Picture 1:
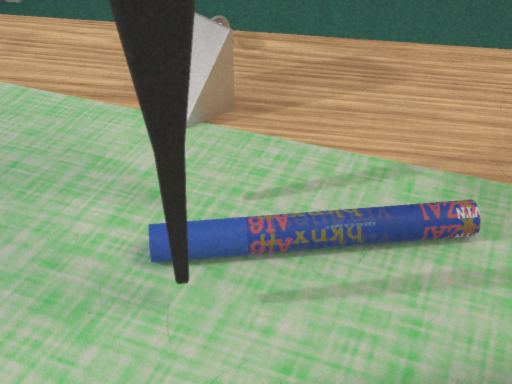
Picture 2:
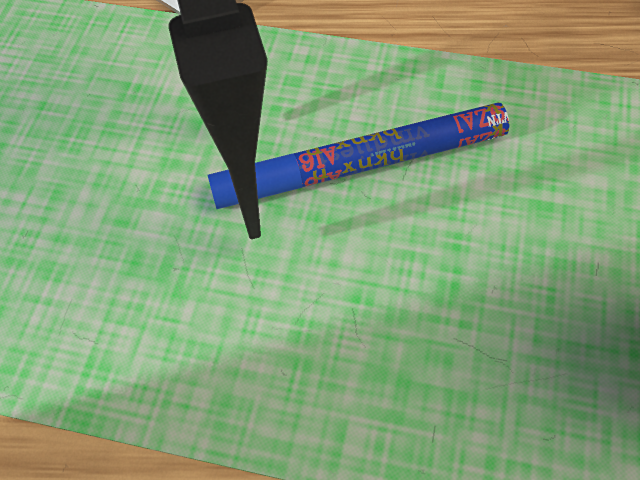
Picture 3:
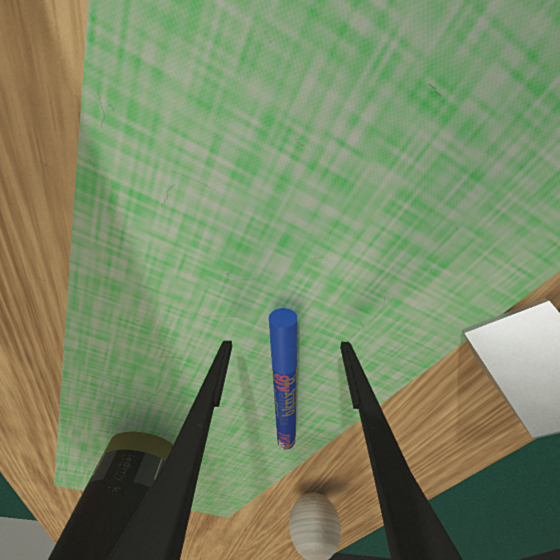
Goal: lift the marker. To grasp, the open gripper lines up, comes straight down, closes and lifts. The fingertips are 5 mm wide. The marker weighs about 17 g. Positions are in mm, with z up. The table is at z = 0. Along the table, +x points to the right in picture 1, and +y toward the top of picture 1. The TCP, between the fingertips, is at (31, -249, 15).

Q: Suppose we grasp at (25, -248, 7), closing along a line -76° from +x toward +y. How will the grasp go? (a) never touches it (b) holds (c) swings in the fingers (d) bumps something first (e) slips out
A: b
